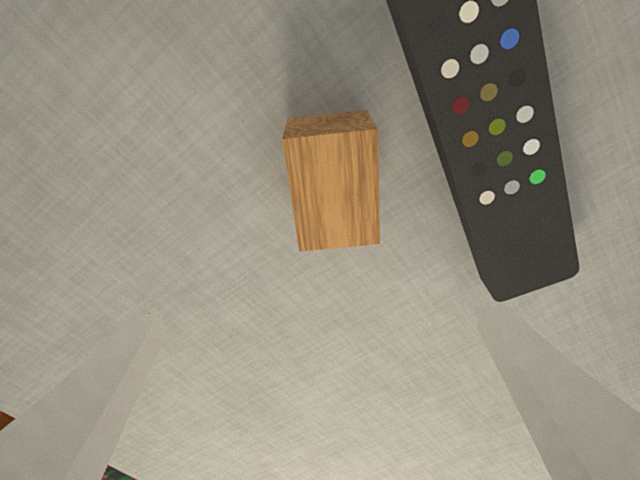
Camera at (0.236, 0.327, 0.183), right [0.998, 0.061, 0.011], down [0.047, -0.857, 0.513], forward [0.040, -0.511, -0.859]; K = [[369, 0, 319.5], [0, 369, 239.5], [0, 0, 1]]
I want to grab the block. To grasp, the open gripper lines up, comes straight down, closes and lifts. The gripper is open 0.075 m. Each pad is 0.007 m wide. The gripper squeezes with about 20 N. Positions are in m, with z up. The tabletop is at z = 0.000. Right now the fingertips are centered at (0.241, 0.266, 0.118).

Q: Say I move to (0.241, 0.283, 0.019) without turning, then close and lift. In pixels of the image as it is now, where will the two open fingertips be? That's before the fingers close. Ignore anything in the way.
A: (235, 136) and (403, 133)

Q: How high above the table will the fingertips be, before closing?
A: 0.019 m

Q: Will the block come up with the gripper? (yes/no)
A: yes

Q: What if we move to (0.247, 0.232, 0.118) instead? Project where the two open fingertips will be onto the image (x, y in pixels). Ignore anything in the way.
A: (204, 413) and (467, 407)

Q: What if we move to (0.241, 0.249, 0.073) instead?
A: (214, 269) and (419, 265)
